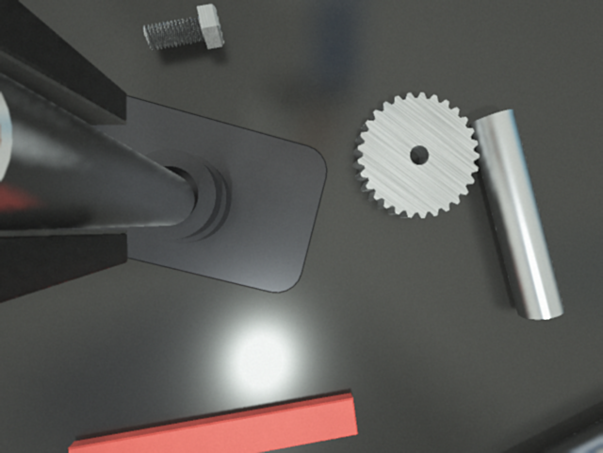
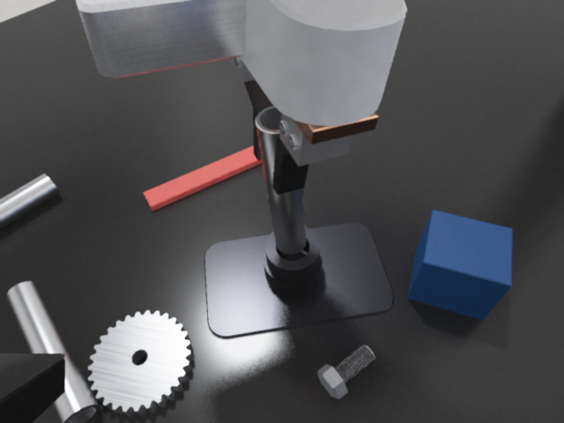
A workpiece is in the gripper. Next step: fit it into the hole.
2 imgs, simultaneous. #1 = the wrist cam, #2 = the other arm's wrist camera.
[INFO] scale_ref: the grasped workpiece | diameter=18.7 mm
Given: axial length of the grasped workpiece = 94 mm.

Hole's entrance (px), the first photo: [169, 194]
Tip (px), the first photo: [167, 199]
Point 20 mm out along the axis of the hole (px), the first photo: [149, 187]
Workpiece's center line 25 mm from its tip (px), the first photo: [144, 193]
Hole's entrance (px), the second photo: [292, 246]
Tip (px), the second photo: [290, 241]
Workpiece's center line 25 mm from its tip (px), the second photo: [288, 215]
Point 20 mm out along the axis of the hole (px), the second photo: [292, 226]
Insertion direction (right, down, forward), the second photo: [0.03, 0.62, 0.78]
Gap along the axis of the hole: 3 mm
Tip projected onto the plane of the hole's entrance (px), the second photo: [291, 243]
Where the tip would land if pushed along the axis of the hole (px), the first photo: [170, 200]
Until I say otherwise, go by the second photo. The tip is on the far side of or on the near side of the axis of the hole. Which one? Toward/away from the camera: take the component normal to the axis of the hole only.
Far side
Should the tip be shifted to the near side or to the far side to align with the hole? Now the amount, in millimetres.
2 mm to the near side
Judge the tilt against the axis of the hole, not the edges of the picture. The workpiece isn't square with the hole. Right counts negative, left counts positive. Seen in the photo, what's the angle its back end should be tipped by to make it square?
-3°
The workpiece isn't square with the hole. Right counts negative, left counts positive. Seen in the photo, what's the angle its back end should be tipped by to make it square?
-3°
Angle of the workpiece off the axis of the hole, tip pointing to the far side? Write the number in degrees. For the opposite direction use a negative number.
0
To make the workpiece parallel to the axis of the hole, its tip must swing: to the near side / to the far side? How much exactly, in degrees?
0°
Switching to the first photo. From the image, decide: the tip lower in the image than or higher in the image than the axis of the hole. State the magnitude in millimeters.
2 mm lower
